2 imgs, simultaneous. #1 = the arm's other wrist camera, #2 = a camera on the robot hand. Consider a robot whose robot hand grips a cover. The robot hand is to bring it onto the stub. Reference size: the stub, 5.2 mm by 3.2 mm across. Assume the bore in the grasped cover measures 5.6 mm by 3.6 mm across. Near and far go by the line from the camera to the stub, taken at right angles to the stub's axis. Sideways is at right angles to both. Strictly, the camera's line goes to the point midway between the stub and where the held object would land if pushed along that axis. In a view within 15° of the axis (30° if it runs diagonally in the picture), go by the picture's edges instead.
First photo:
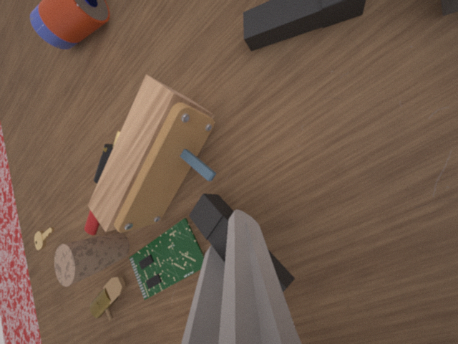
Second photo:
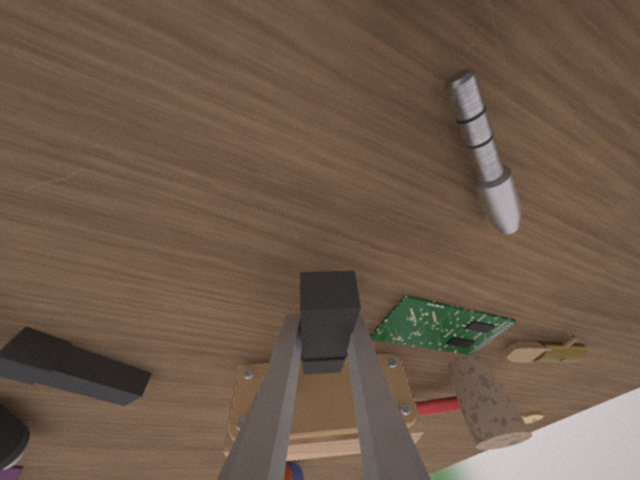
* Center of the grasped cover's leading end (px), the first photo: (204, 204)
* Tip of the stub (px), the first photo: (213, 177)
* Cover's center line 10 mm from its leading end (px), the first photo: (214, 217)
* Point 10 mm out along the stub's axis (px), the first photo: (227, 189)
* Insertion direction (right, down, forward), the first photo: [-0.73, -0.57, 0.38]
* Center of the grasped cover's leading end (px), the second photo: (321, 356)
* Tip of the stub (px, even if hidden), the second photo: (283, 364)
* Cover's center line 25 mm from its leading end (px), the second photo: (324, 331)
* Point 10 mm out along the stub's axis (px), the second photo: (281, 351)
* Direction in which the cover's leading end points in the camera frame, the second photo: [-0.05, 0.66, 0.75]
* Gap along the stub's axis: 3 mm
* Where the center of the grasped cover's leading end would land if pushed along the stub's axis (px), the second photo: (321, 360)
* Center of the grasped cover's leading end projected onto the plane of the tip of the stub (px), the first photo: (199, 200)
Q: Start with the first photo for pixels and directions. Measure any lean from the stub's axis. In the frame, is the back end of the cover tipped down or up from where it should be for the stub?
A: down
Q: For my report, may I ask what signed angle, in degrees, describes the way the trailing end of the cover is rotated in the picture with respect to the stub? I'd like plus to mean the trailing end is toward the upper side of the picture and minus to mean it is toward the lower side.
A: -5°
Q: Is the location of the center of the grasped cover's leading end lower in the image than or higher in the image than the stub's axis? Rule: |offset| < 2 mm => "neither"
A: Lower
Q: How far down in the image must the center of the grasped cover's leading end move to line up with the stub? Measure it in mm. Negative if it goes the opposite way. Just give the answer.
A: -13
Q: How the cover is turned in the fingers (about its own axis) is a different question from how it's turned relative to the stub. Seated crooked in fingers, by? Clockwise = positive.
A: -4°
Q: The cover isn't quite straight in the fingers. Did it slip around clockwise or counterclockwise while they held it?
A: It slipped around counterclockwise, 4 degrees.
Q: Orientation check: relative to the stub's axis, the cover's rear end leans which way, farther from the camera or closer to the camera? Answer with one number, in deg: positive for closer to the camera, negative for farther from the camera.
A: 10
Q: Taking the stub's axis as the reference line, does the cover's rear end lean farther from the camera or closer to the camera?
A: Closer
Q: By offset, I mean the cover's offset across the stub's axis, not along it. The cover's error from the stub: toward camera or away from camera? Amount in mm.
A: Away from camera, 7 mm.
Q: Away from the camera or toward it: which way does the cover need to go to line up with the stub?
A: toward
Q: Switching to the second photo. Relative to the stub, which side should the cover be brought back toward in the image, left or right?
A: Left
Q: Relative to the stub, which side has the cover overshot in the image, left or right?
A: Right
